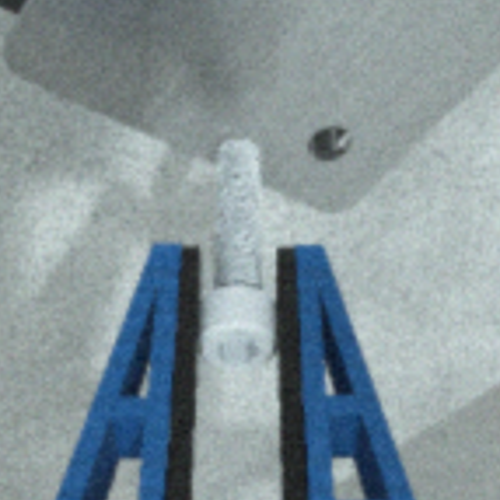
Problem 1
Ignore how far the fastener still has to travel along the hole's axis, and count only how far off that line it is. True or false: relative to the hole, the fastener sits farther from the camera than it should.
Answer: False
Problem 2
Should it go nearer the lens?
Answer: No
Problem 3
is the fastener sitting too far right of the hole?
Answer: no
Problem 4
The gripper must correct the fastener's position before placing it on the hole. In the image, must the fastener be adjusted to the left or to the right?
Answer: To the right
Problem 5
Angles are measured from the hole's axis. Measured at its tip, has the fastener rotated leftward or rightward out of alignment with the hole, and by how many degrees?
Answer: Rightward, 8°
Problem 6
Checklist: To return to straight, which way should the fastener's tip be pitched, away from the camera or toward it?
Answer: The tip should be pitched 2° toward the camera.
